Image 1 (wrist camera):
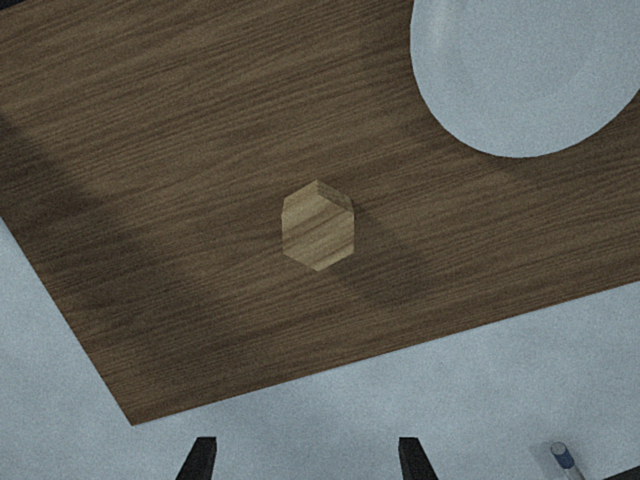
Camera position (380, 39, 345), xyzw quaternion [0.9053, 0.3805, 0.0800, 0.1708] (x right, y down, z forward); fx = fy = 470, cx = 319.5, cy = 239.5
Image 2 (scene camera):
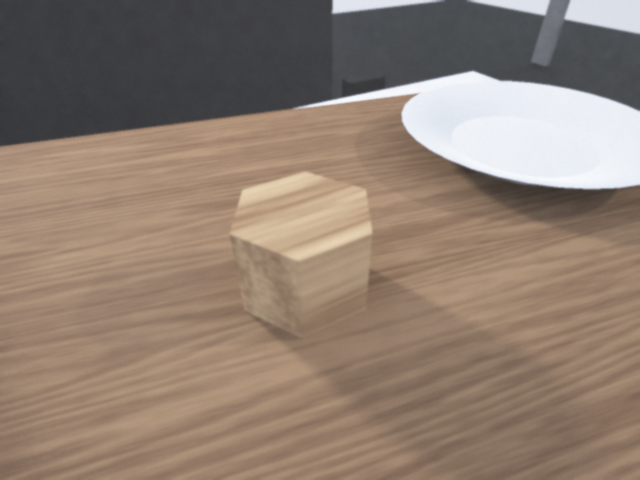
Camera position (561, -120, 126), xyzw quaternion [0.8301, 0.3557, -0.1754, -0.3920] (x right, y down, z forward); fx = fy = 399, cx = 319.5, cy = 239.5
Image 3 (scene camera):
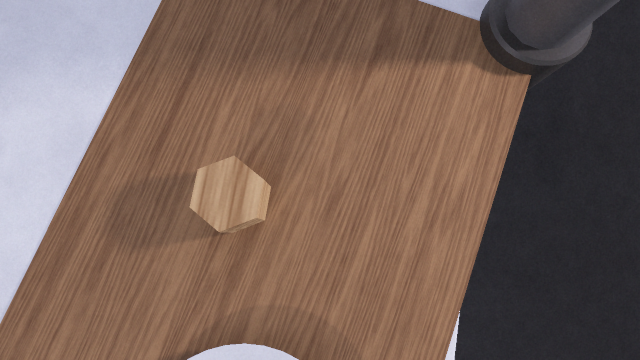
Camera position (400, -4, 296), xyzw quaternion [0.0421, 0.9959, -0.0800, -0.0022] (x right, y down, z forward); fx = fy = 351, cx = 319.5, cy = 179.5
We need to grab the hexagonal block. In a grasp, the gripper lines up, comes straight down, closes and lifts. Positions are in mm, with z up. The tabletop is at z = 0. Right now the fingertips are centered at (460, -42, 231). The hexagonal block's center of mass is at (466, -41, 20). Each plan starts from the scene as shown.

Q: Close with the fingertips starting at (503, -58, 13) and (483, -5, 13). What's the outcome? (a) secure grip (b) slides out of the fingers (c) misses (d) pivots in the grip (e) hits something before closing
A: b

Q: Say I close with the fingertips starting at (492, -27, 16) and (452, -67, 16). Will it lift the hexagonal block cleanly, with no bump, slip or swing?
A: Yes.

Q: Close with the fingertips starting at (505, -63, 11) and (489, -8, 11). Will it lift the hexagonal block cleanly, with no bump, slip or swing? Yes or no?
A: No

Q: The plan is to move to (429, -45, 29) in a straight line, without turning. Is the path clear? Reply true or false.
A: false

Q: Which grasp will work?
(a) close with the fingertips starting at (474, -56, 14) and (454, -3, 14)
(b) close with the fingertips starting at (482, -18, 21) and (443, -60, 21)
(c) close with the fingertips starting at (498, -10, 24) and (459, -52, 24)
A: (b)

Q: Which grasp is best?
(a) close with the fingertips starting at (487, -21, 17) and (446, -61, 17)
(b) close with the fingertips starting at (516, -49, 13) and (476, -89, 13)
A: (a)
